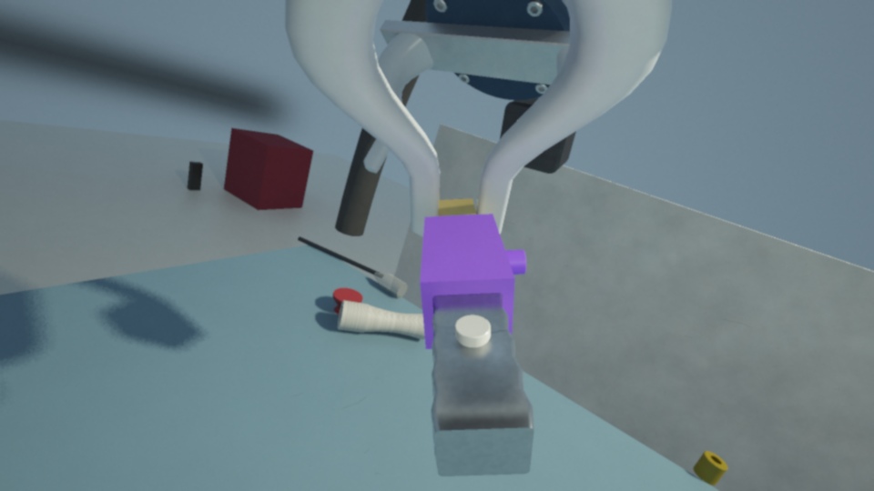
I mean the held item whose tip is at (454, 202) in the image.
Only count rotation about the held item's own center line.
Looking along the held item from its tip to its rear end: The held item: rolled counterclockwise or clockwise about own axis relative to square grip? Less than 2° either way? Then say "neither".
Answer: Clockwise
